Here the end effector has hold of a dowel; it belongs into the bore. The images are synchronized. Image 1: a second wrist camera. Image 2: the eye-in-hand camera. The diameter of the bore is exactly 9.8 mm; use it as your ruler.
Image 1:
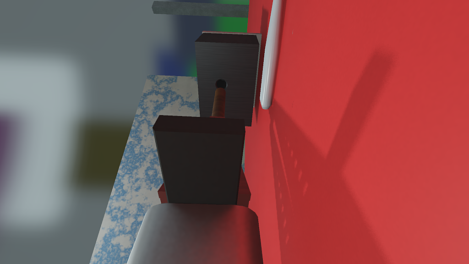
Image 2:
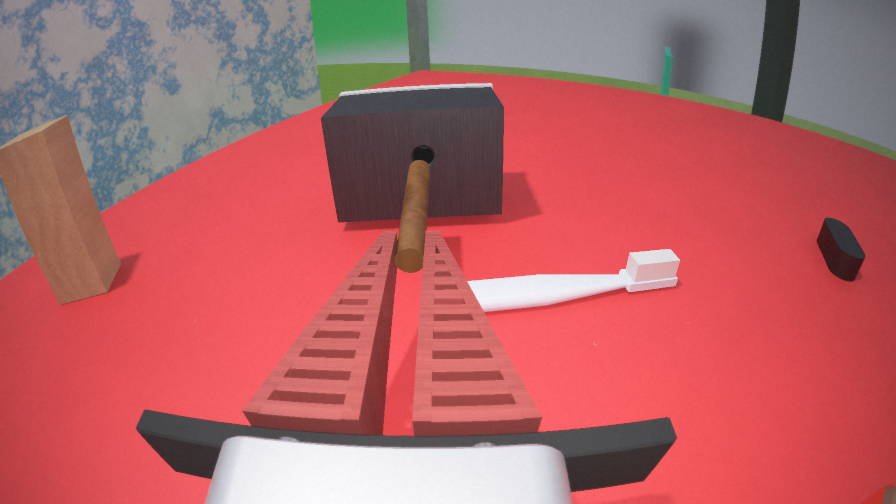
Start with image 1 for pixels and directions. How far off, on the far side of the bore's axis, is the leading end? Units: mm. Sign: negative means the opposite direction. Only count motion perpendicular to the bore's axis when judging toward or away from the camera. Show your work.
Image 1: leading end at (220, 92), bore at (221, 84)
Image 2: leading end at (419, 169), bore at (423, 156)
Let g be the gap along the axis, d the offset away from image 1's camera, and s the offset to the right in image 1
s ≈ 0.7 mm
In image 1 it looks 6.8 mm out along the axis: 0.37 g + 0.93 d = 6.8
In image 2 it looks -1.3 mm across the axis (right is positive): -1.0 d - 0.08 s = -1.3
Solving: g = 15.3 mm, d = 1.2 mm
Final answer: +1.2

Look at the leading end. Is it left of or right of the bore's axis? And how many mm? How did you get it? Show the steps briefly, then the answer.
Leading end at (220, 92), bore at (221, 84)
Gap along the axis ≈ 15.2 mm
Pushed straight in, it lands at (221, 86)
Its miss has a component of 0.7 px right
Scale that way ≈ 1.03 px/mm
Offset = 0.7 / 1.03 = 0.7 mm
Final answer: Right, 0.7 mm
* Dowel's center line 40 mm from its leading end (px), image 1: (218, 114)
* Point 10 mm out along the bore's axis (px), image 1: (220, 88)
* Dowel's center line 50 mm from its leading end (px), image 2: (413, 230)
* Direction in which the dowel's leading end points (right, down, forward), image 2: [-0.01, -0.58, 0.81]
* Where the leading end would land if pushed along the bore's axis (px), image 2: (420, 157)
